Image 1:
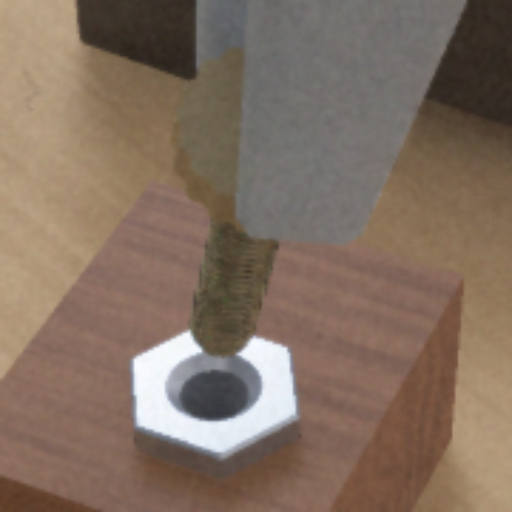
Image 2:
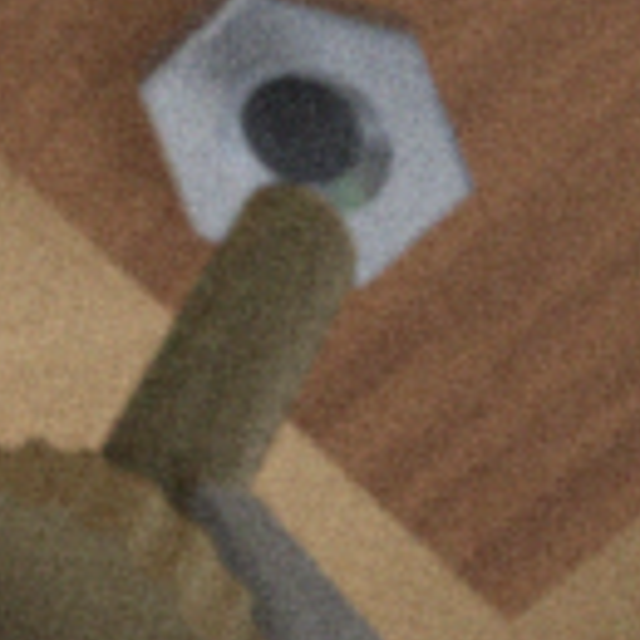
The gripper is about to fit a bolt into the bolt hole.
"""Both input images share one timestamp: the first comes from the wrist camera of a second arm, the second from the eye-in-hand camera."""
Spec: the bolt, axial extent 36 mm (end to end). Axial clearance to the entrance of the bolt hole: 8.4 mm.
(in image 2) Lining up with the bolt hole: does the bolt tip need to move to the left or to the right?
Right
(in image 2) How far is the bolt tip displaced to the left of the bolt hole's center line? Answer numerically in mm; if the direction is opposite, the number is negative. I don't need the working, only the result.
+1.3
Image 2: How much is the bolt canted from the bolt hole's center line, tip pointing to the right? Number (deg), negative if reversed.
+21
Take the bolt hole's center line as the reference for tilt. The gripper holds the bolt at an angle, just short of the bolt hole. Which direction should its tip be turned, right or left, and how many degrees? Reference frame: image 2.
Left, 21 degrees
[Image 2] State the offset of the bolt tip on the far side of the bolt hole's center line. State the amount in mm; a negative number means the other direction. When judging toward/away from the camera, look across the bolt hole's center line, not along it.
+0.4
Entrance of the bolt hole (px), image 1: [213, 385]
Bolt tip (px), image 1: [221, 328]
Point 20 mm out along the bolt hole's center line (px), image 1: [206, 225]
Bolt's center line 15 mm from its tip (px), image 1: [240, 252]
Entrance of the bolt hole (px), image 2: [304, 142]
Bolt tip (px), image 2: [301, 233]
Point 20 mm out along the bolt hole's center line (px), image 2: [358, 361]
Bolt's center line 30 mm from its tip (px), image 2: [113, 583]
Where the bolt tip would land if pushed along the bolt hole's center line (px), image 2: [281, 149]
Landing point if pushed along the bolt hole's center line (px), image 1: [223, 393]
